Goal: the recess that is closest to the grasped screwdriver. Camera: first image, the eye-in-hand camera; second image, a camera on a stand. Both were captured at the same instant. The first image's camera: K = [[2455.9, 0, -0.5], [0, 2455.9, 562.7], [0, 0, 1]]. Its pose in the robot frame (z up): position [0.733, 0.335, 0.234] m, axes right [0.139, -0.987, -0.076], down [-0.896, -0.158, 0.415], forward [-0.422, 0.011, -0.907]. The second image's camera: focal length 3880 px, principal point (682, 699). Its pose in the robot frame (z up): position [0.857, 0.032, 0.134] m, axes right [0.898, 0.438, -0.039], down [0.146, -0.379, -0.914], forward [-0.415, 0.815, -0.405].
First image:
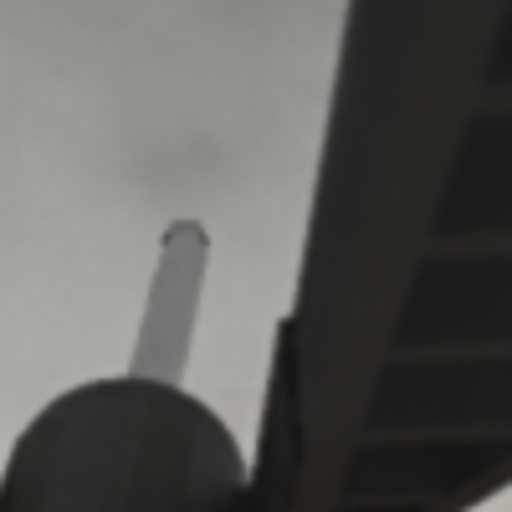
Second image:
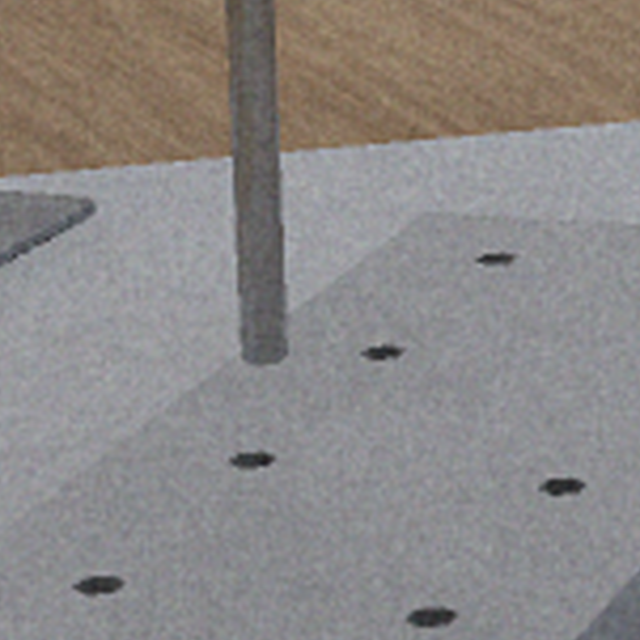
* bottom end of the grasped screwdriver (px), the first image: (185, 251)
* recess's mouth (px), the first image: (185, 241)
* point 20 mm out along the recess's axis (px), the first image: (183, 308)
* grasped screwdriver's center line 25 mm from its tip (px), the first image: (165, 335)
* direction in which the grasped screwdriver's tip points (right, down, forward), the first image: [0.13, -0.39, 0.91]
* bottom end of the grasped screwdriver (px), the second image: (264, 360)
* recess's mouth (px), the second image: (252, 460)
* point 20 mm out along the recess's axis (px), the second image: (234, 258)
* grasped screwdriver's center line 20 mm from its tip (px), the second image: (255, 151)
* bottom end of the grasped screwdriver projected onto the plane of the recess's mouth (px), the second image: (273, 462)
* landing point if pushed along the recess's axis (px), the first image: (185, 219)

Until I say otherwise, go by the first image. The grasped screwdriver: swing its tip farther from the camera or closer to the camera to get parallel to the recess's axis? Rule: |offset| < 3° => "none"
none

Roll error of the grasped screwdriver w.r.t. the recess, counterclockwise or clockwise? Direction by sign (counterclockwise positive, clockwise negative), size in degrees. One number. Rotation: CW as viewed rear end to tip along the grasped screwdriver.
+4

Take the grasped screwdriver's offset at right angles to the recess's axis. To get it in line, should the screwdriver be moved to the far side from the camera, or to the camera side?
To the far side from the camera, 2 mm.

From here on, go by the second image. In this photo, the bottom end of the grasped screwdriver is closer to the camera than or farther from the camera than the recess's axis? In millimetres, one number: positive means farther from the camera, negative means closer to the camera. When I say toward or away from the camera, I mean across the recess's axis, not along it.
-1

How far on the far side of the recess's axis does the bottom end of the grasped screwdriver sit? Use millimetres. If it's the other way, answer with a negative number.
-1
